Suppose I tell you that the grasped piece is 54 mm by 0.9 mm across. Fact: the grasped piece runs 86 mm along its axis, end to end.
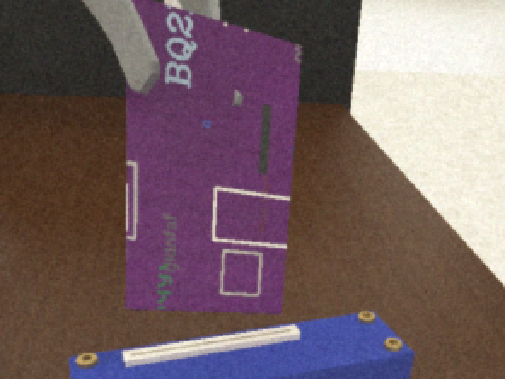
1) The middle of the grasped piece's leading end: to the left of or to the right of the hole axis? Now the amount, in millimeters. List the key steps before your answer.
Leading end at (208, 311), hole at (215, 342)
Gap along the axis ≈ 7.9 mm
Pushed straight in, it lands at (210, 332)
Its miss has a component of 4.0 px left
Scale that way ≈ 2.99 px/mm
Offset = 4.0 / 2.99 = 1.3 mm
Answer: left, 1.3 mm
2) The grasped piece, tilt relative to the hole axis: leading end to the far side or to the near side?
near side
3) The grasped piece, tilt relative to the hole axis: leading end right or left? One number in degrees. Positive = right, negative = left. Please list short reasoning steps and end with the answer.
Leading end at (208, 311)
50 mm back along its center line: (216, 151)
If it were straight, that would be at (197, 153)
The difference has a component of 19.6 px right
At about 3.4 px/mm, that's 19.6 / 3.4 = 5.8 mm
Its tail end leans asin(5.8 / 50) = 7° that way, so its leading end points left
Answer: -7
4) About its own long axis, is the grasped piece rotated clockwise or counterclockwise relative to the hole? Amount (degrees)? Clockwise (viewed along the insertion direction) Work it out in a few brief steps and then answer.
Across its leading end, its midline runs from (130, 309) to (277, 313)
Matched to the hole, that would run from (129, 308) to (280, 314)
So it's rolled about 7° counterclockwise
Answer: counterclockwise, 7 degrees
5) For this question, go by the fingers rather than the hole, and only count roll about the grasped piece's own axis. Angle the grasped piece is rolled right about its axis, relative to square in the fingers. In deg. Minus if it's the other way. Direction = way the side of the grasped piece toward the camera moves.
-23
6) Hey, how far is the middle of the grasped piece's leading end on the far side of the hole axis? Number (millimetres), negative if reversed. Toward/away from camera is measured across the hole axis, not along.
6.8
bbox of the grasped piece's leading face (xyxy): [130, 309, 277, 314]
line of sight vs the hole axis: 60 degrees
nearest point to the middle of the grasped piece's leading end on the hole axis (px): (213, 321)
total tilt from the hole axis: 22 degrees
